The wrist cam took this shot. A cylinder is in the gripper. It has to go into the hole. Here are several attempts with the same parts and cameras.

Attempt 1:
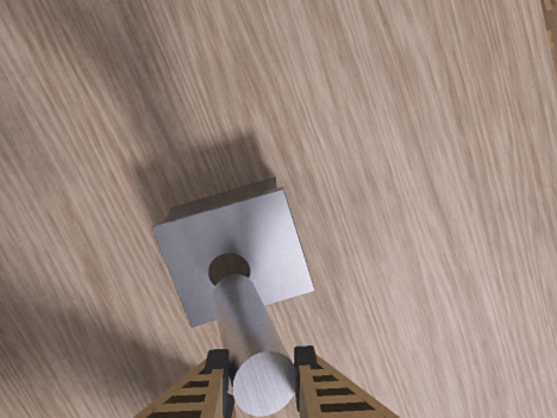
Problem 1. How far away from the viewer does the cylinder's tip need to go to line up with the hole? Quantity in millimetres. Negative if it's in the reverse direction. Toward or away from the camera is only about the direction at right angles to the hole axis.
-4
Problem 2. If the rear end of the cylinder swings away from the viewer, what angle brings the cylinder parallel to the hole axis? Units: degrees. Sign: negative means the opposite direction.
13
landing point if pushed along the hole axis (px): [235, 280]
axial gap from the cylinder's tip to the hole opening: 12 mm

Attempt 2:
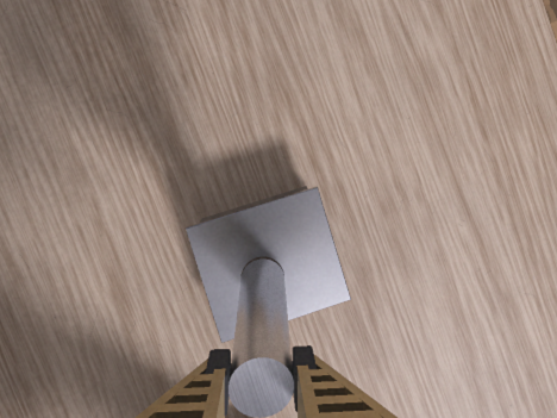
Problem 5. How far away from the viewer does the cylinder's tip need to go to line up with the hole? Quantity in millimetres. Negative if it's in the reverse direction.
0
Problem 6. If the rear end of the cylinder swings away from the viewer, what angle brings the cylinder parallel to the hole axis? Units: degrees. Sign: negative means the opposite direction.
-6
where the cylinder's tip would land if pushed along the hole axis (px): [262, 278]
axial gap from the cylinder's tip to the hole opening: 2 mm

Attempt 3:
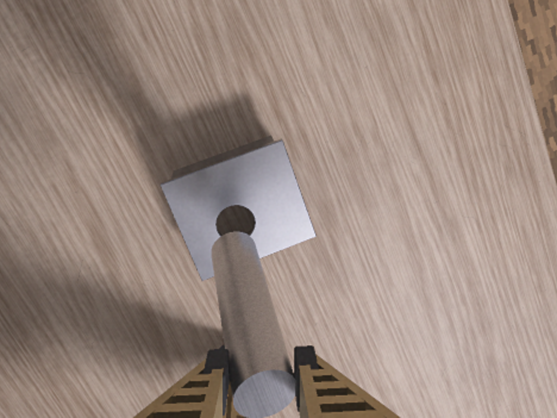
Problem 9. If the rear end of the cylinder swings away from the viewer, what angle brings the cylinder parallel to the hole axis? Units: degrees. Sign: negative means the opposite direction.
-11
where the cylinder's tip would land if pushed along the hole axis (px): [231, 224]
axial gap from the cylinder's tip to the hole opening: 28 mm

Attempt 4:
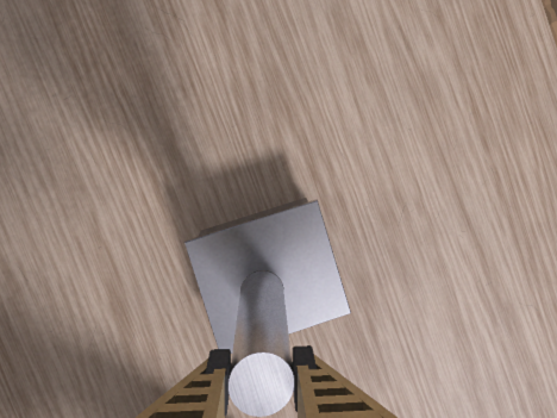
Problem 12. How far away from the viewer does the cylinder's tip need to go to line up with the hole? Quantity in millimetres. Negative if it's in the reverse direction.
0
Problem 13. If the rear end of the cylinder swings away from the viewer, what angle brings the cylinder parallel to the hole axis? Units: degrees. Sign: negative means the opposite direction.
0
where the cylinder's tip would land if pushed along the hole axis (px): [262, 292]
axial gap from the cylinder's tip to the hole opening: 0 mm

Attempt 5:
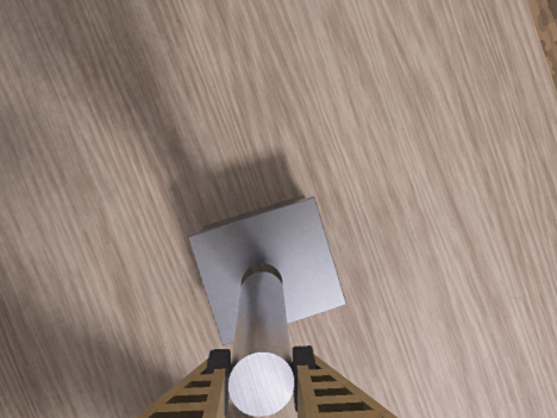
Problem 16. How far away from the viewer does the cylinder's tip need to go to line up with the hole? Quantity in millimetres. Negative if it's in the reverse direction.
0
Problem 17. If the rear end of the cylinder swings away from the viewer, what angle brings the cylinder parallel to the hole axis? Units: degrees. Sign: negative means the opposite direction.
0
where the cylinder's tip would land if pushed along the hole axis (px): [262, 283]
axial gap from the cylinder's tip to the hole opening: 11 mm

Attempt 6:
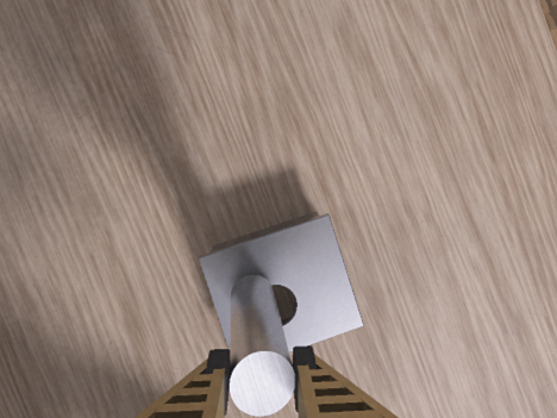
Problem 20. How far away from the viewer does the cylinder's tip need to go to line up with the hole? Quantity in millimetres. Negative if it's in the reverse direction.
5
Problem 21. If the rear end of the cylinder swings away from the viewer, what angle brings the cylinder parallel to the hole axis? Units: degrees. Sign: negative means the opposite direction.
0
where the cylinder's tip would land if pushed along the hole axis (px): [252, 294]
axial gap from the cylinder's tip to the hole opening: 2 mm

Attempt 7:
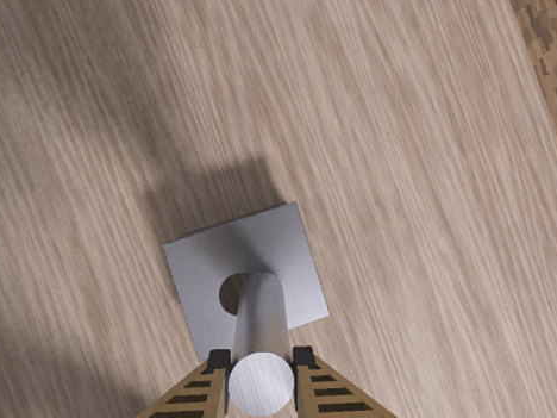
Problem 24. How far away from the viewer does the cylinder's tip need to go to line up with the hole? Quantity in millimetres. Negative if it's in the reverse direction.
0
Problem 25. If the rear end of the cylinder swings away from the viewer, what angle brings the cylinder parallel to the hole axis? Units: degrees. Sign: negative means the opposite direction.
-3
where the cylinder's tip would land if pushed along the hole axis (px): [261, 292]
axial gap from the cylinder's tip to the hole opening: 1 mm

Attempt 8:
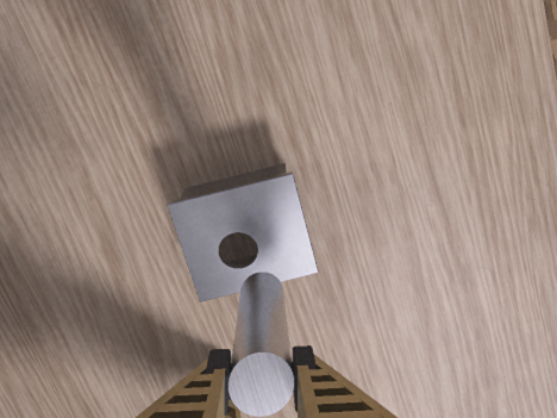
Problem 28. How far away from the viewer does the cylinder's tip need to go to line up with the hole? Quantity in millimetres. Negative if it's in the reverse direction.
-7
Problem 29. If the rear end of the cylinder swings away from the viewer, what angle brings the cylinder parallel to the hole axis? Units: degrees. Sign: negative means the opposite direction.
12
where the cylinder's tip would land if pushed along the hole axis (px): [262, 265]
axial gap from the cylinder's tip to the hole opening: 24 mm
